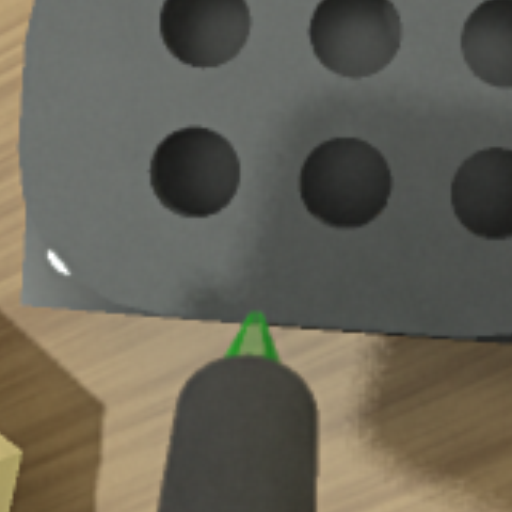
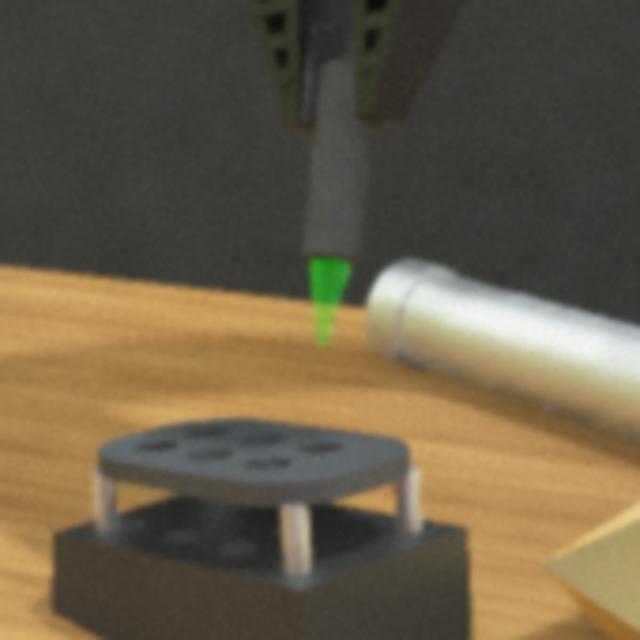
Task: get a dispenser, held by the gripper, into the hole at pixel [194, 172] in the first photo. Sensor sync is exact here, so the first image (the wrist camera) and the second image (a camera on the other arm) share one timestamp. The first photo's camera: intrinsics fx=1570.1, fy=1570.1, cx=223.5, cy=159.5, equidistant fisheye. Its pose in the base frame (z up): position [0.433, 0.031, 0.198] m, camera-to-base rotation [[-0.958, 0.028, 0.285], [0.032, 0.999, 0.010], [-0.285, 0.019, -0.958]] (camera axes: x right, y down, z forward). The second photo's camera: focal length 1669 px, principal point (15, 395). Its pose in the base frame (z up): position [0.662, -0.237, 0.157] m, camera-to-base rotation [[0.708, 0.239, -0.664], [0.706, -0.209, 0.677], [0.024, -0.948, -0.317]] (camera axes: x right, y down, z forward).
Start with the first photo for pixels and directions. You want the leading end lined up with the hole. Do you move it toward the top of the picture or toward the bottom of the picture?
up
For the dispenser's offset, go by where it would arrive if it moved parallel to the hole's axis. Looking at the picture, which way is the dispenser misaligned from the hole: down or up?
Down
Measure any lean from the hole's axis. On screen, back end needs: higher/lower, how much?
Higher, 18°
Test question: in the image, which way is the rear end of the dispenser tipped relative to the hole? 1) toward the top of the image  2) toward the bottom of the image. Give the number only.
2
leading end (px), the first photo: (255, 319)
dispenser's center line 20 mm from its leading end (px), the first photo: (245, 426)
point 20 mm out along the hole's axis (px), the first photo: (167, 181)
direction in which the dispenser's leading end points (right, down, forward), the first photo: [0.06, -0.34, 0.94]
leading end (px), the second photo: (321, 345)
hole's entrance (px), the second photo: (320, 447)
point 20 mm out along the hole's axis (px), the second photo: (314, 350)
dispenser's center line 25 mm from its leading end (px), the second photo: (333, 228)
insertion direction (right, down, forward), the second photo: [0.09, 0.98, 0.18]
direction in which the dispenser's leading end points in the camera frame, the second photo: [-0.11, 0.99, -0.07]
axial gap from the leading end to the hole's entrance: 18.4 mm
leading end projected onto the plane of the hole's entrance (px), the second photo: (326, 431)
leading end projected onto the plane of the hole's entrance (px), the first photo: (271, 296)
